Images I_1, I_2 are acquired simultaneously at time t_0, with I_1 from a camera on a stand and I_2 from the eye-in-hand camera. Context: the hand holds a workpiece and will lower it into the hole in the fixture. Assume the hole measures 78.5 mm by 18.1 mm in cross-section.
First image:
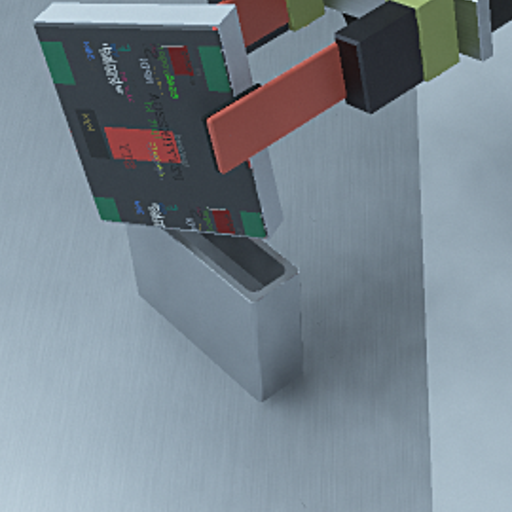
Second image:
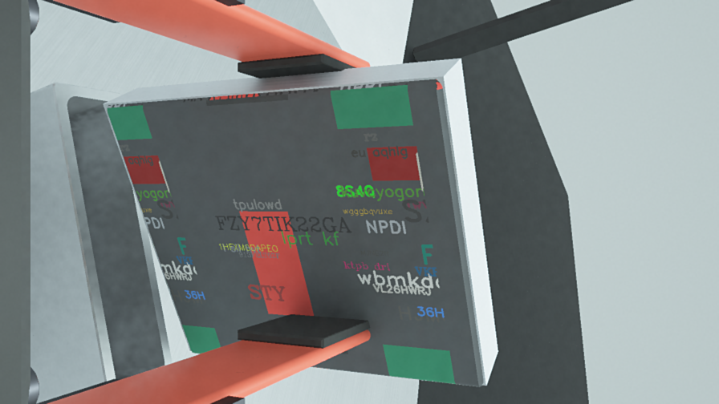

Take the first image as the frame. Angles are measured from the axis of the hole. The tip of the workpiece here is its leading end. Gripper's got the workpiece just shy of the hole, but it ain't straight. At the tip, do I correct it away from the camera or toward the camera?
Away
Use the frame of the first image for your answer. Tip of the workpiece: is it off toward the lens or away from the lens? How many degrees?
Toward the lens, 11°
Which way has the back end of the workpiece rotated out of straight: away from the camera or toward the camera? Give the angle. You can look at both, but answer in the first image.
Away from the camera, 11°
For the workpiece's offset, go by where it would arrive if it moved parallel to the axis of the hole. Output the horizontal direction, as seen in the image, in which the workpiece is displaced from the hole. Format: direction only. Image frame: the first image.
left
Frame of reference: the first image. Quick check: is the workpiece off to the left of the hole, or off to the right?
It's off to the left.
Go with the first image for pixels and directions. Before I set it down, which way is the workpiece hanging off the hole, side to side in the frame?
Left
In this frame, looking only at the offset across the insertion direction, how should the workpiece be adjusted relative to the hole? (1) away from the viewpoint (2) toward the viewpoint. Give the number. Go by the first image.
1
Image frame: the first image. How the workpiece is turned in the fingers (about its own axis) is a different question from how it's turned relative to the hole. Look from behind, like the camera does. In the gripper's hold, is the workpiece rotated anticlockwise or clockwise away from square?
It's rotated anticlockwise by 26 degrees.
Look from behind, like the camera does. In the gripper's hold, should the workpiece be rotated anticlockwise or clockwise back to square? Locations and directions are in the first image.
It should be rotated clockwise by 26 degrees.
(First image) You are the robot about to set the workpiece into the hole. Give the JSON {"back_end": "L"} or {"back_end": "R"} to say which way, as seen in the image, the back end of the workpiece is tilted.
{"back_end": "L"}
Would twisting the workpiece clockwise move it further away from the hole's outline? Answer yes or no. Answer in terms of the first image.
No
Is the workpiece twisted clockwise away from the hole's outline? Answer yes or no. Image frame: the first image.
No
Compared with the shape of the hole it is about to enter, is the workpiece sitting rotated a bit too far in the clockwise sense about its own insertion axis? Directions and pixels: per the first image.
No
